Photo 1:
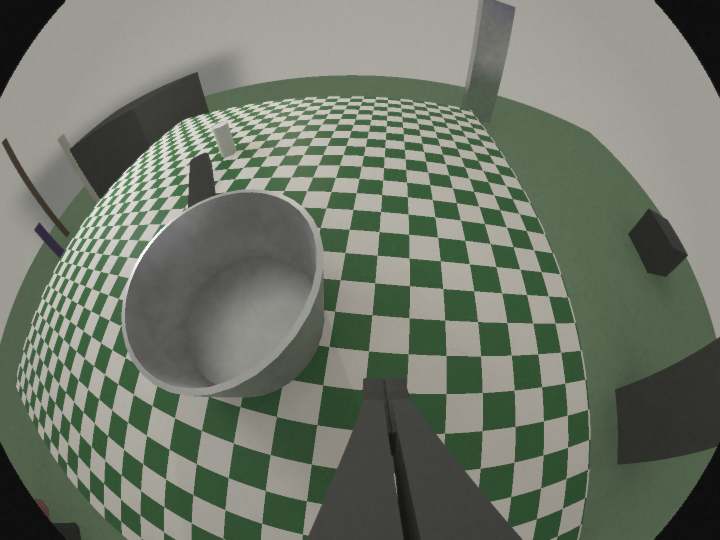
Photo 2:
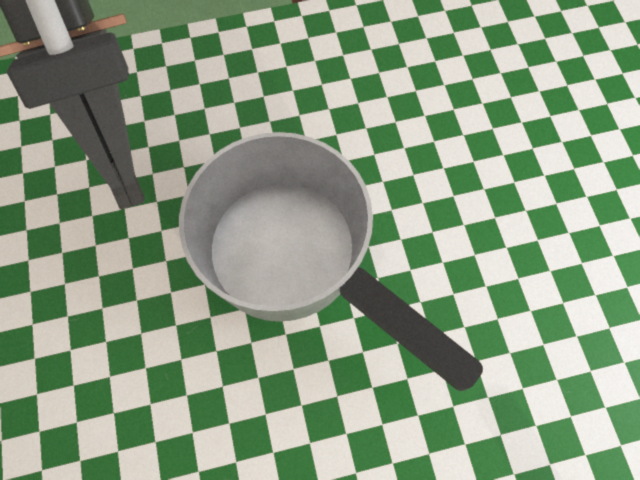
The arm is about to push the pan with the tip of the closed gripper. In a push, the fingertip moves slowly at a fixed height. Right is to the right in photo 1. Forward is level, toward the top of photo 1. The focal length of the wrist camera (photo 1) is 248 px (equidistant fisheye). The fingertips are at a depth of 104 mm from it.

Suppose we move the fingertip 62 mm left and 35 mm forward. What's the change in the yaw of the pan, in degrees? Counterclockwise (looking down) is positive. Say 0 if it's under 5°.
0

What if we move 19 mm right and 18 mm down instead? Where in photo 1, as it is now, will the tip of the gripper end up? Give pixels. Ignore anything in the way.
(415, 391)
